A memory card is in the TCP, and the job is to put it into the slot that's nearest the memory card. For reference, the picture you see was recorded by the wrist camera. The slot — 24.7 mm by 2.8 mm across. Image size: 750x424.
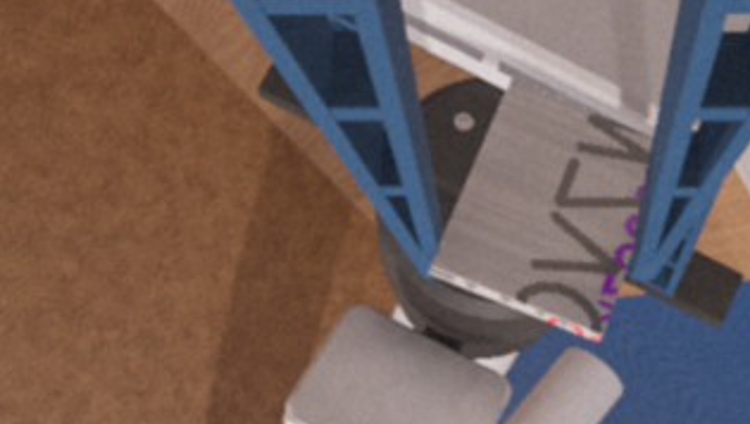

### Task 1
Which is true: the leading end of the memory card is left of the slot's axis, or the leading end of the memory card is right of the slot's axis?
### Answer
Right
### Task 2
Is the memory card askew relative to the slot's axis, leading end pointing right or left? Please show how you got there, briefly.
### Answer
Leading end at (589, 114)
30 mm back along its center line: (520, 291)
If it were straight, that would be at (500, 289)
The difference has a component of 18.3 px right
At about 7.62 px/mm, that's 18.3 / 7.62 = 2.4 mm
Its back end leans asin(2.4 / 30) = 5° that way, so its leading end points left
Answer: Left
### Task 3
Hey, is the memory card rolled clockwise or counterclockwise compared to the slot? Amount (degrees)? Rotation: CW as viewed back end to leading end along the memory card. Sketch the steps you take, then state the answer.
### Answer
Across its leading end, its midline runs from (510, 81) to (667, 146)
Matched to the slot, that would run from (511, 80) to (667, 147)
So it's rolled about 1° counterclockwise
Answer: Counterclockwise, 1 degree
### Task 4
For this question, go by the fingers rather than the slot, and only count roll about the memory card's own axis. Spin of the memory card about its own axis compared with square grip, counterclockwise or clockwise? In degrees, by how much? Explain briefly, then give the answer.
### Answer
Across its leading end, its midline runs from (510, 81) to (667, 146)
Square in the fingers, that would run from (509, 92) to (671, 136)
So it's rolled about 12° clockwise
Answer: Clockwise, 12 degrees
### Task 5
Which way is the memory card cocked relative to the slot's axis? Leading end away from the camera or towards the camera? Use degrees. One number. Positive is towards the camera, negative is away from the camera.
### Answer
-4
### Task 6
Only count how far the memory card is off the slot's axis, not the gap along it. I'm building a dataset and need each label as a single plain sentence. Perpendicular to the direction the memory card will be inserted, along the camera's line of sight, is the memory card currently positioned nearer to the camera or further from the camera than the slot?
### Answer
It is positioned nearer to the camera.
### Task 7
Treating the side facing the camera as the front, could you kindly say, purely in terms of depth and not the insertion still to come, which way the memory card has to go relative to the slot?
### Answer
Toward the back
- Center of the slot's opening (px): (574, 104)
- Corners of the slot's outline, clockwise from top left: (499, 59), (653, 138), (647, 148), (496, 71)
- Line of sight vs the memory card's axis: 53 degrees
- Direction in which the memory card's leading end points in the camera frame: [0.33, -0.88, 0.35]
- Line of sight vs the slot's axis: 56 degrees
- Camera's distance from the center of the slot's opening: 15.3 cm
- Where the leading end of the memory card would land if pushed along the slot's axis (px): (596, 101)
